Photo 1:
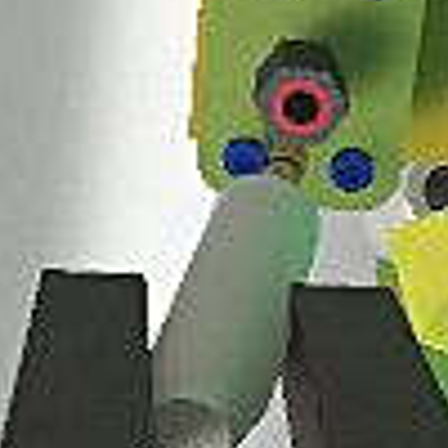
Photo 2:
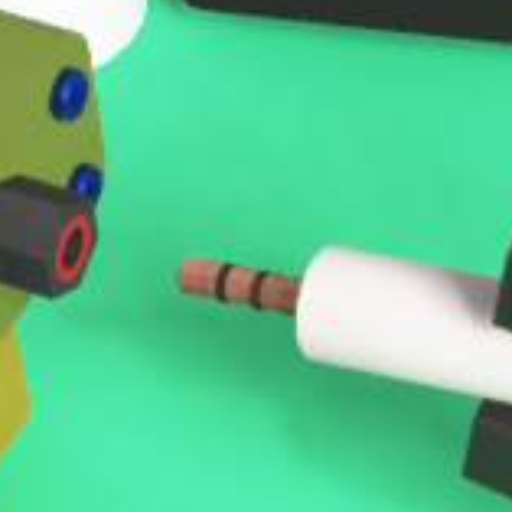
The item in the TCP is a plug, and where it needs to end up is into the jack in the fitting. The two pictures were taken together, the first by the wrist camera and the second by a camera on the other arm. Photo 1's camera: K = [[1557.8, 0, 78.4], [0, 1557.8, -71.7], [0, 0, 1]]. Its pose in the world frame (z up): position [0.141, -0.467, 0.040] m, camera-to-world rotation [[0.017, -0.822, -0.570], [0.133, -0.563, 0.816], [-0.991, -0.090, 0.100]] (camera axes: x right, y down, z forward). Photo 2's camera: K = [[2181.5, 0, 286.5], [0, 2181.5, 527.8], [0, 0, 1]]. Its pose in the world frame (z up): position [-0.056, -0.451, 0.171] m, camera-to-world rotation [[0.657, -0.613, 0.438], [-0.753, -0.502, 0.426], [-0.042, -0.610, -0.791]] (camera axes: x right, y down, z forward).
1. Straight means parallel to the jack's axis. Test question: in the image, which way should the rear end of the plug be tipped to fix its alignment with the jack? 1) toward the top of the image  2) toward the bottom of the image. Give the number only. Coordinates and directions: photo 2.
2
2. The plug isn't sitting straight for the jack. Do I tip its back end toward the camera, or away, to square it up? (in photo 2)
Away
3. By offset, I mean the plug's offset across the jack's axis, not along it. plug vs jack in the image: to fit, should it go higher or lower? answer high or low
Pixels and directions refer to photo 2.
low
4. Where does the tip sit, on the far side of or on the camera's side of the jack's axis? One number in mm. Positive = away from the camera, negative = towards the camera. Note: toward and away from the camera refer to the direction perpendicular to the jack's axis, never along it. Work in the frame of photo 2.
-1
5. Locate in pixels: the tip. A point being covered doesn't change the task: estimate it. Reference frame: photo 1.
[291, 153]
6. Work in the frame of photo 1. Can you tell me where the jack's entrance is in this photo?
[301, 107]
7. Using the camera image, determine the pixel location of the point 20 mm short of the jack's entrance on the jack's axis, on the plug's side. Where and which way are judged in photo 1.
[303, 199]
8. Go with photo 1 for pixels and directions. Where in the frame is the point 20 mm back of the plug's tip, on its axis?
[254, 256]
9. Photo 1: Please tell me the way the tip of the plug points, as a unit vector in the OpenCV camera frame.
[0.29, -0.32, 0.90]
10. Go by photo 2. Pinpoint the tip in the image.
[183, 274]
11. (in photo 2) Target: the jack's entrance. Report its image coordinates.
[72, 248]
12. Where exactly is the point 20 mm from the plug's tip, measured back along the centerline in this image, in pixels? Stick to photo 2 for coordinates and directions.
[386, 316]
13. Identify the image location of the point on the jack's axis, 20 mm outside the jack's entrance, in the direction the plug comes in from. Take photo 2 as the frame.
[272, 313]
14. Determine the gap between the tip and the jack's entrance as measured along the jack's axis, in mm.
11
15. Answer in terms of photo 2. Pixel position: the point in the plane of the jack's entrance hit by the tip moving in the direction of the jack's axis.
[72, 238]
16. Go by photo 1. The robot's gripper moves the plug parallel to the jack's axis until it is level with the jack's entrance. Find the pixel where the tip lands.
[291, 104]
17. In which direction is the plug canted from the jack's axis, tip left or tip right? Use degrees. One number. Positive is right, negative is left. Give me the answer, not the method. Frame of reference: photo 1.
10
